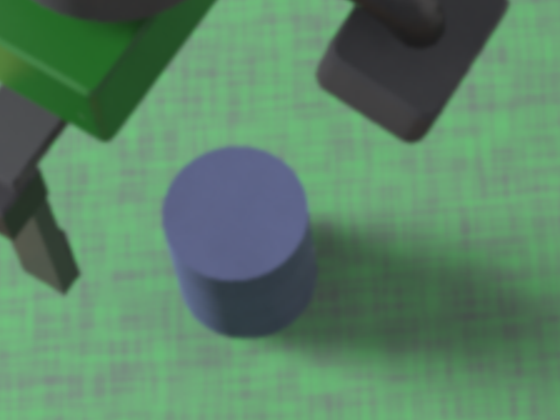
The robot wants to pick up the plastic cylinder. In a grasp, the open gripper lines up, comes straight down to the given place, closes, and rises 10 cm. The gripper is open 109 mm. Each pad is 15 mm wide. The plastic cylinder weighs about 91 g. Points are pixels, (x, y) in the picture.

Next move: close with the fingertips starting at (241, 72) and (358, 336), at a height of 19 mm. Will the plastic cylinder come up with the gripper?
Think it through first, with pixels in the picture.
Way in: clear.
The fingers overlap it by 36 mm from their tips.
They only catch its edge, so the first finger pushes it aside.
Answer: No
